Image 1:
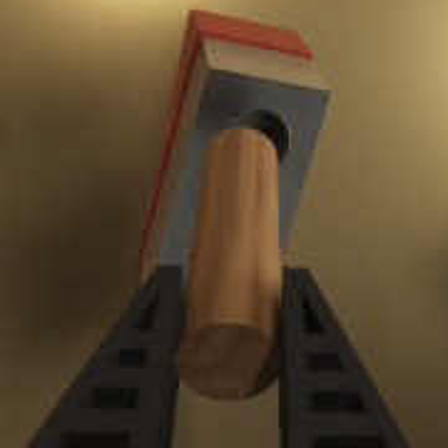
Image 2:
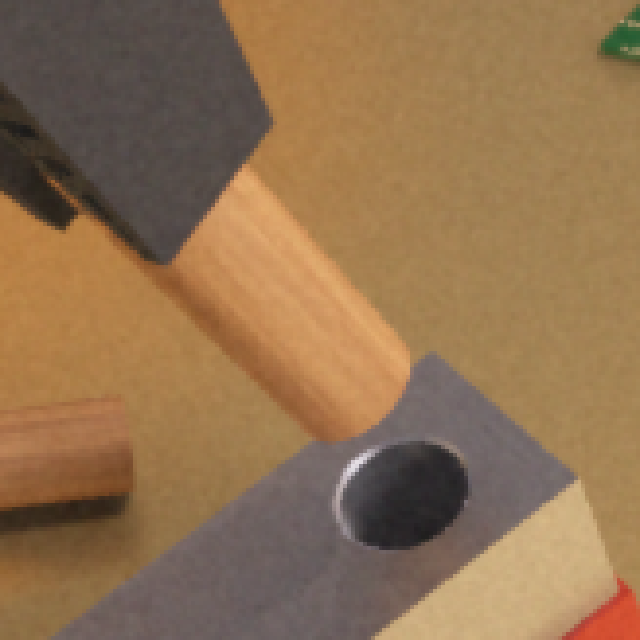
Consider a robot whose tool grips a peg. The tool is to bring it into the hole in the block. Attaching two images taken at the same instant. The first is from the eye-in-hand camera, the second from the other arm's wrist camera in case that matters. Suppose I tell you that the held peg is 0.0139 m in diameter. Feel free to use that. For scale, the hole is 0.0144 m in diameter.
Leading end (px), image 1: (240, 158)
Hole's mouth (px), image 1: (256, 142)
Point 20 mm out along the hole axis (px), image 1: (273, 193)
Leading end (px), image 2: (352, 385)
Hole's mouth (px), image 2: (401, 491)
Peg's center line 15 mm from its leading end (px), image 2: (272, 300)
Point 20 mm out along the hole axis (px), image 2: (342, 373)
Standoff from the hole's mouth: 12.0 mm
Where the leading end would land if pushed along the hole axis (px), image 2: (386, 454)
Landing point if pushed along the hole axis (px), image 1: (232, 130)
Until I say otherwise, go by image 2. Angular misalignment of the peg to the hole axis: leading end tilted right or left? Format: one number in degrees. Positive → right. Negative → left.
13.0
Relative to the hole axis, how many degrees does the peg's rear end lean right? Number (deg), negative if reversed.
-13.0
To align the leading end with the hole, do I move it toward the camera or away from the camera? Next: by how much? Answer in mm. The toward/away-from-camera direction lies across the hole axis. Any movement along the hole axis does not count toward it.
5.8 mm toward
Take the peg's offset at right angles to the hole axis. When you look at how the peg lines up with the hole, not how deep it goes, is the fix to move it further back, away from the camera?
No
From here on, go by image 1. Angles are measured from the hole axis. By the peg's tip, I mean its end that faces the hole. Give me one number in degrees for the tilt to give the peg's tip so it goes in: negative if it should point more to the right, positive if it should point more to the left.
+11.9°
